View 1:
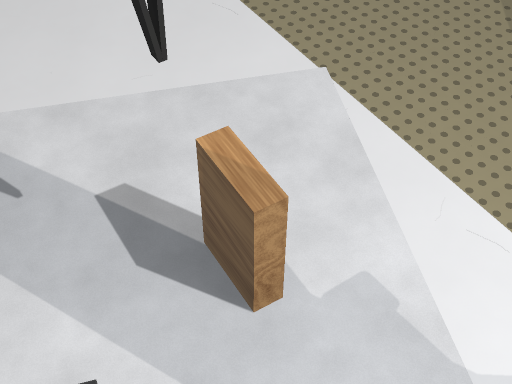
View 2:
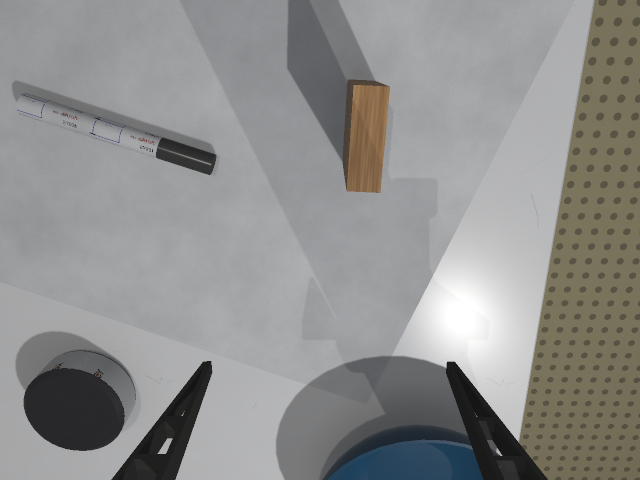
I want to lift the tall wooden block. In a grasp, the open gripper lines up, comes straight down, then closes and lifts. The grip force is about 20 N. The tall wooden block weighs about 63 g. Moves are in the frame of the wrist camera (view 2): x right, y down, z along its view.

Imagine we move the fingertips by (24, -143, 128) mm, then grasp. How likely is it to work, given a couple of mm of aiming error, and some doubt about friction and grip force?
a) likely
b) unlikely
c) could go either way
c

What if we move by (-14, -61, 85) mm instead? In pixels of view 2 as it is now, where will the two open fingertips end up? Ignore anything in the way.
(220, 207) and (377, 207)
